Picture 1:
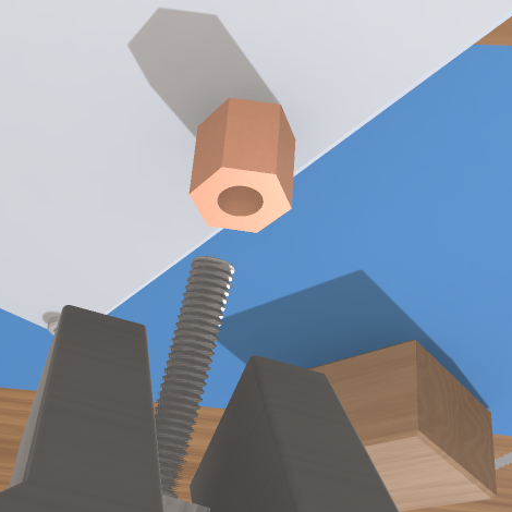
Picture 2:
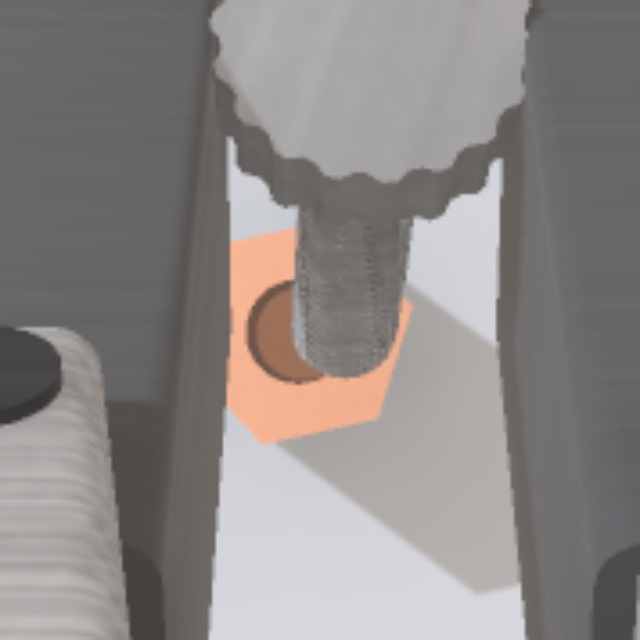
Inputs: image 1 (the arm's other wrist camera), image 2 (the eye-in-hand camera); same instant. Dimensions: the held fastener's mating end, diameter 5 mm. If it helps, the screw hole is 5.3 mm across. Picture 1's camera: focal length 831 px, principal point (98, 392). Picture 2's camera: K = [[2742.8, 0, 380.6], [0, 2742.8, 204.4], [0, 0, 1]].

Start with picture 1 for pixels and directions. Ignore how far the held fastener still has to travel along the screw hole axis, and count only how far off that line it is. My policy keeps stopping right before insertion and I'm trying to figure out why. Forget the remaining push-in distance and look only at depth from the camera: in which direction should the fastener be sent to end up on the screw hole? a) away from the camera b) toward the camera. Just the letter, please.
a
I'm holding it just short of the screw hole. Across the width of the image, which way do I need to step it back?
To the right.
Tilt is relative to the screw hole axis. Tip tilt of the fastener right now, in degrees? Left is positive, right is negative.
-8°
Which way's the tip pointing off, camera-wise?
Toward the camera.
